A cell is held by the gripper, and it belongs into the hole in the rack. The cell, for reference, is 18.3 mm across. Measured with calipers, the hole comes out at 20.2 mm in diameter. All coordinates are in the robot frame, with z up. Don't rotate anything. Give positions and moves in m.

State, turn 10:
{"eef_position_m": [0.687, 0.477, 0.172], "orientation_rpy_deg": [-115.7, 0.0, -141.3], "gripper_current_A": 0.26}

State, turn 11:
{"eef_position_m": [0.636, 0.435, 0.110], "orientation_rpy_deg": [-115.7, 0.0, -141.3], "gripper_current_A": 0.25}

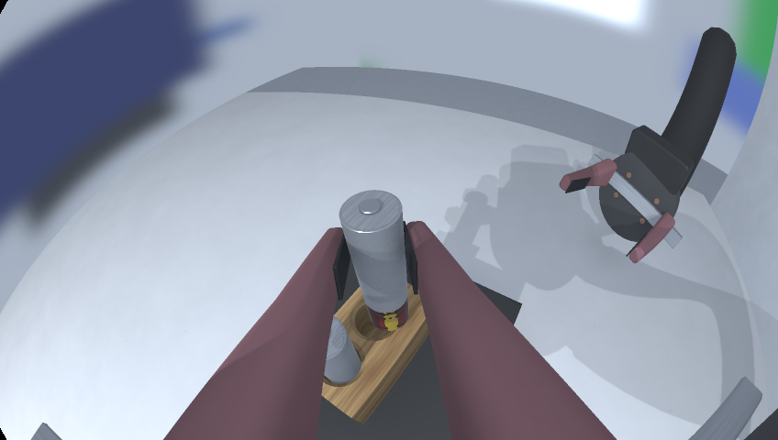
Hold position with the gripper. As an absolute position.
[0.636, 0.435, 0.110]

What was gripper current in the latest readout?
0.25 A
